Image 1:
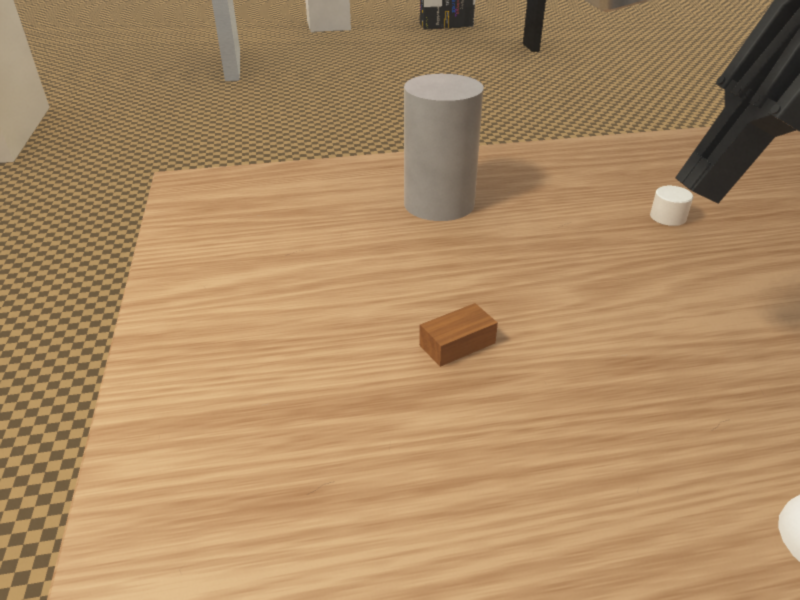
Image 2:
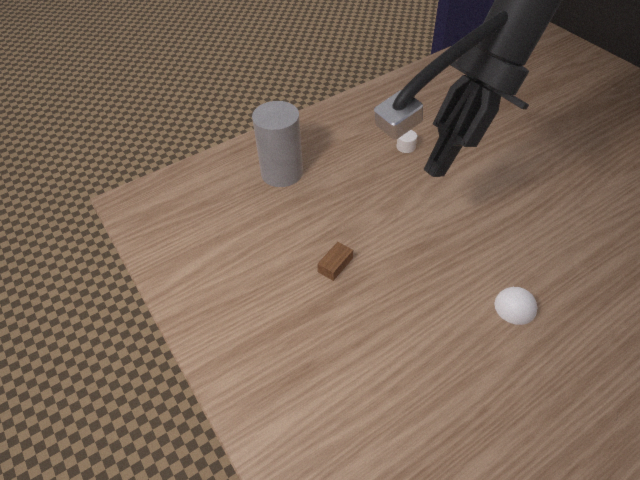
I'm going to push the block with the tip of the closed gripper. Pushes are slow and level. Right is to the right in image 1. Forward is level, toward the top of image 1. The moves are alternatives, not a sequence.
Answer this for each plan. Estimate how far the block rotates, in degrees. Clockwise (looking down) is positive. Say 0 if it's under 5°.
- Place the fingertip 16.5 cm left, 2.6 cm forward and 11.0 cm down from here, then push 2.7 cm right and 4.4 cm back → -43
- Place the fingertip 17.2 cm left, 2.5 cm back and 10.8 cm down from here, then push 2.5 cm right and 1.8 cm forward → 0
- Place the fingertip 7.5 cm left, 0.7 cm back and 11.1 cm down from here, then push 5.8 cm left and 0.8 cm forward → -38
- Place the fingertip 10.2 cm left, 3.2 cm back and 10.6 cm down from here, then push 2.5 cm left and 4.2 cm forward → -31
